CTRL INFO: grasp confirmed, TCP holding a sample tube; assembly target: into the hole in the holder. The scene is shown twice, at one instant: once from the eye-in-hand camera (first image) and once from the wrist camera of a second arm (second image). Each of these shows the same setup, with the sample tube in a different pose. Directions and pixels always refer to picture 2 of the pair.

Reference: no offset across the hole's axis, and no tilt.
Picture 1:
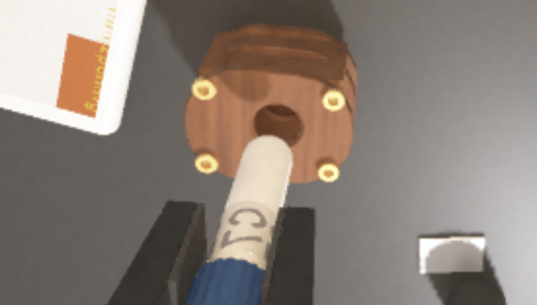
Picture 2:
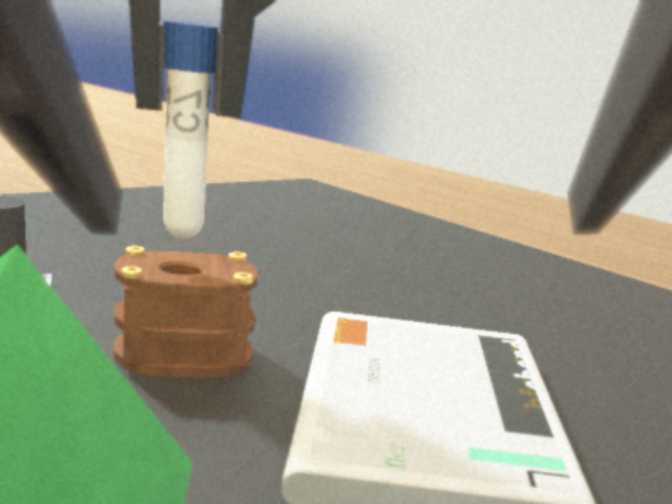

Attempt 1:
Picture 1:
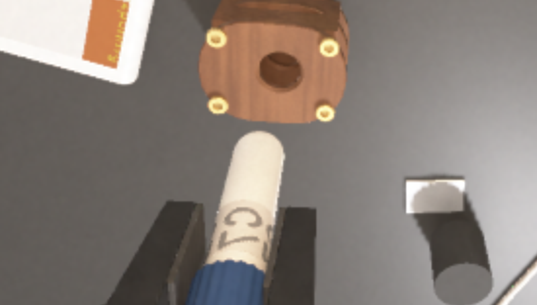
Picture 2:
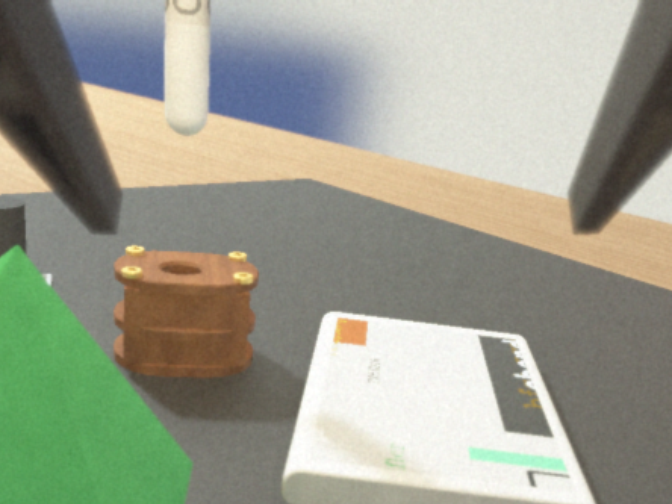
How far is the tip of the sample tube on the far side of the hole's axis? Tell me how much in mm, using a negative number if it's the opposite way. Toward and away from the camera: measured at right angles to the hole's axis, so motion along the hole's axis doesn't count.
-1.6

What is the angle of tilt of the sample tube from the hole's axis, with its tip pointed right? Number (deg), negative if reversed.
1

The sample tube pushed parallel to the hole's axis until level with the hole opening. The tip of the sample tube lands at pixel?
(181, 269)

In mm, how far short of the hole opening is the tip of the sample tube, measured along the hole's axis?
38.2 mm

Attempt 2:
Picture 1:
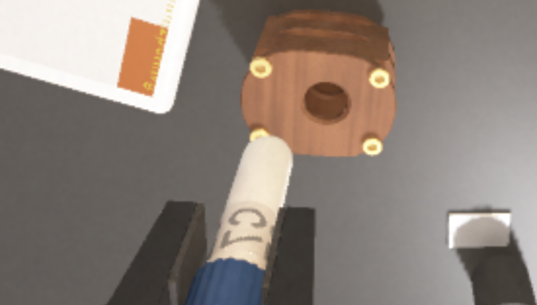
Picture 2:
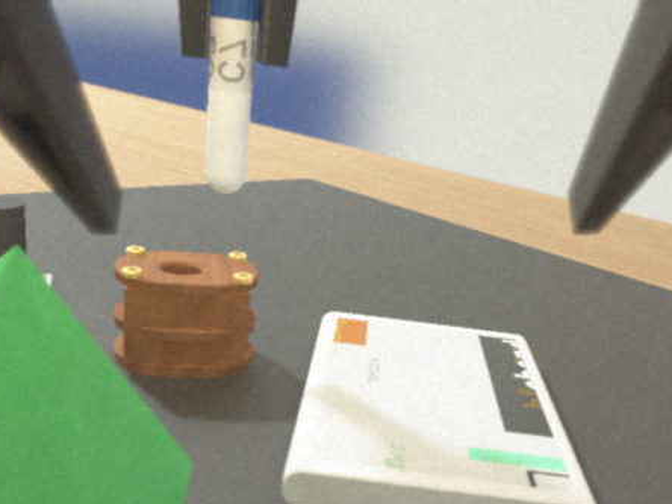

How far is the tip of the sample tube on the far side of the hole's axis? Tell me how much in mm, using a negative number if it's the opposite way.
0.4

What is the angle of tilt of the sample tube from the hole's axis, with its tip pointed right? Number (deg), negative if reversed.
0

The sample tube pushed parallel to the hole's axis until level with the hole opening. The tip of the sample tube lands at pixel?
(220, 269)

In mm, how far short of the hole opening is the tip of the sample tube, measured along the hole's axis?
23.0 mm

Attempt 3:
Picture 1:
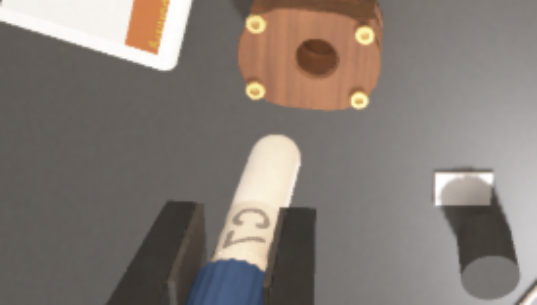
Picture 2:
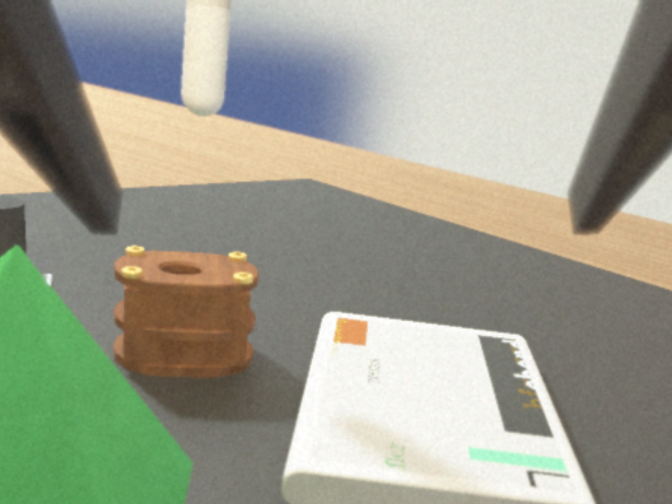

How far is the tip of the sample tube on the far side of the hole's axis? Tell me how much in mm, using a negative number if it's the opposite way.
2.5

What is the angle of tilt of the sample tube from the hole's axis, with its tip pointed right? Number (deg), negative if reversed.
-1

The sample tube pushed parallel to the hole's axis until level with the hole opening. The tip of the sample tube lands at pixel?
(195, 266)

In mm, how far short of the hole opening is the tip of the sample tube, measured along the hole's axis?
43.2 mm
